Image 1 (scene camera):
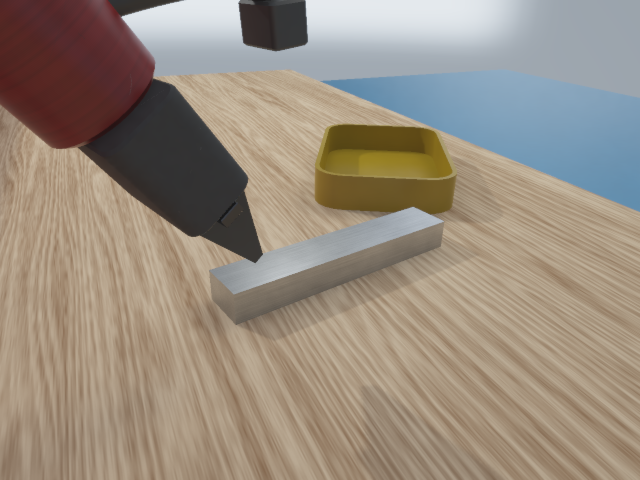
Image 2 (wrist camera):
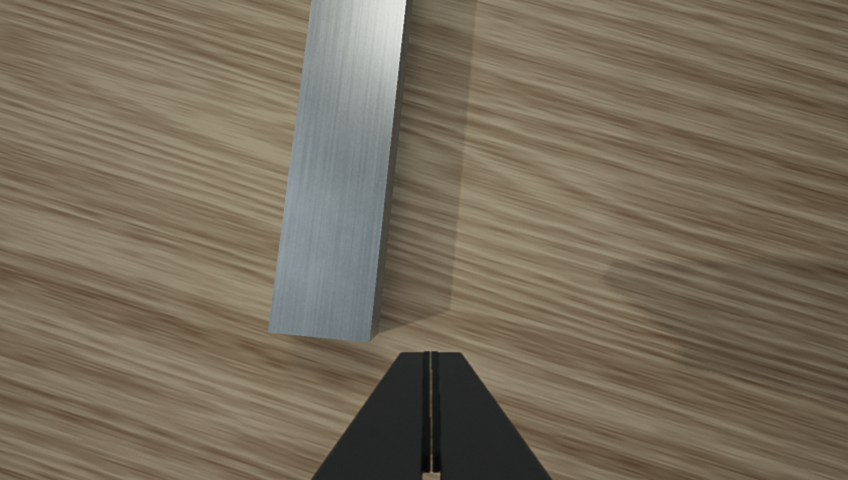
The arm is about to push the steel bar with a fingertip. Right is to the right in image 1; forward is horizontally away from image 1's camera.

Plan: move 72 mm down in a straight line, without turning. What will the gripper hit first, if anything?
The table
